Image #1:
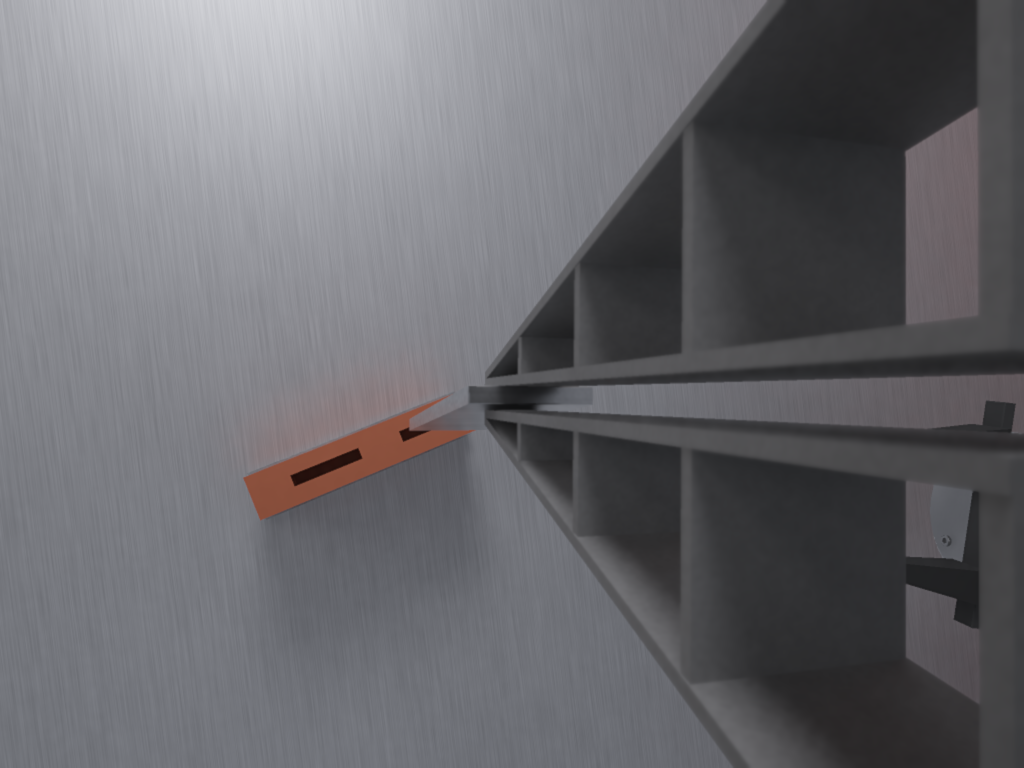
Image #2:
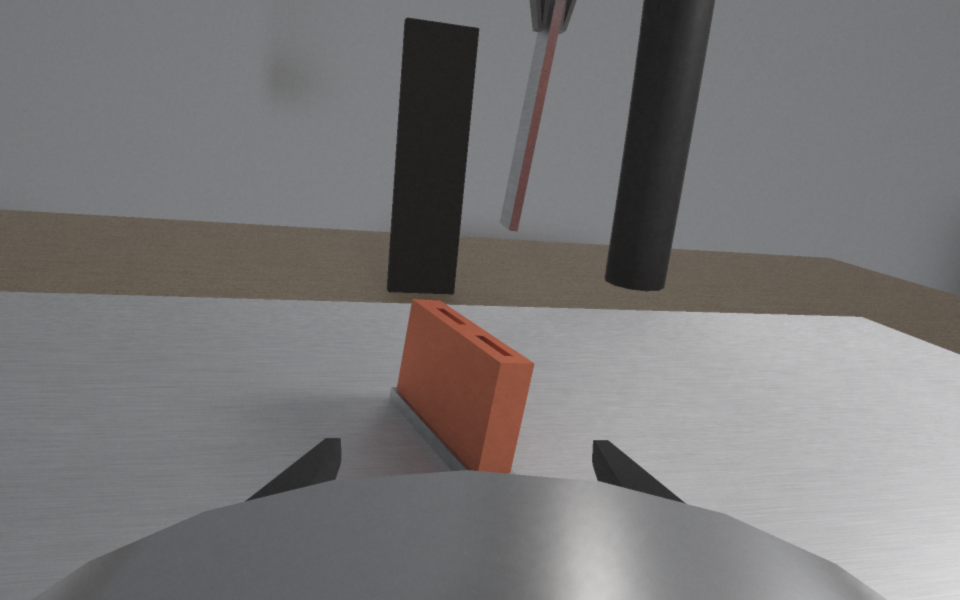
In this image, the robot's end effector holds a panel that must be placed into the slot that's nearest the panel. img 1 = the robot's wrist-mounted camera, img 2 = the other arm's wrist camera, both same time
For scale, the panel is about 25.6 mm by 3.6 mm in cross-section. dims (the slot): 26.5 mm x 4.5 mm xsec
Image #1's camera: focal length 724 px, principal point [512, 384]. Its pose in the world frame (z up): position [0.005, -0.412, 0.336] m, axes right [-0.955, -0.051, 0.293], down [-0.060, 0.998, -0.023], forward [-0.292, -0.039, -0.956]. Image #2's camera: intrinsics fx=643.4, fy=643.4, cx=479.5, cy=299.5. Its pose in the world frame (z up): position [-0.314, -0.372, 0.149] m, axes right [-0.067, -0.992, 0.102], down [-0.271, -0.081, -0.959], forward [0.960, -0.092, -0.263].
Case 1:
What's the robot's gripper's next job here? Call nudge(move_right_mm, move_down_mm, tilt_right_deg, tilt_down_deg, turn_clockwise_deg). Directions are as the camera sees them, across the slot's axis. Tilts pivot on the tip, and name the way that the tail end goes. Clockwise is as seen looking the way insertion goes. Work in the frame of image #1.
nudge(2.3, -3.6, 0, 0, -22)
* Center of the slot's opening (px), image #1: [432, 423]
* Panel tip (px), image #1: [449, 424]
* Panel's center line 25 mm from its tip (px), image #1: [464, 419]
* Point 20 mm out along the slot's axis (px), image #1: [440, 420]
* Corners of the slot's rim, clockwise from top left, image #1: [398, 431], [461, 405], [465, 416], [403, 442]
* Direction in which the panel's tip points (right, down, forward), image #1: [-0.26, 0.12, 0.96]
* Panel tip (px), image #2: [508, 227]
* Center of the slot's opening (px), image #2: [493, 345]
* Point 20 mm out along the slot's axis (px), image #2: [502, 301]
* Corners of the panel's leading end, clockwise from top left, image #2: [499, 222], [507, 224], [517, 231], [508, 230]
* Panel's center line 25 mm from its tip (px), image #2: [520, 167]
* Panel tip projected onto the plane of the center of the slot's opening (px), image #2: [484, 342]
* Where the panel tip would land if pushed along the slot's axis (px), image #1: [426, 433]
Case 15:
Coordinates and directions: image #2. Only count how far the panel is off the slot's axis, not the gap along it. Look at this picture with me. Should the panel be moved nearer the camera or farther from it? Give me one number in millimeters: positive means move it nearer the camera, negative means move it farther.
+1.7 mm
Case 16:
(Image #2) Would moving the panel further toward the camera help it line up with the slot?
Yes
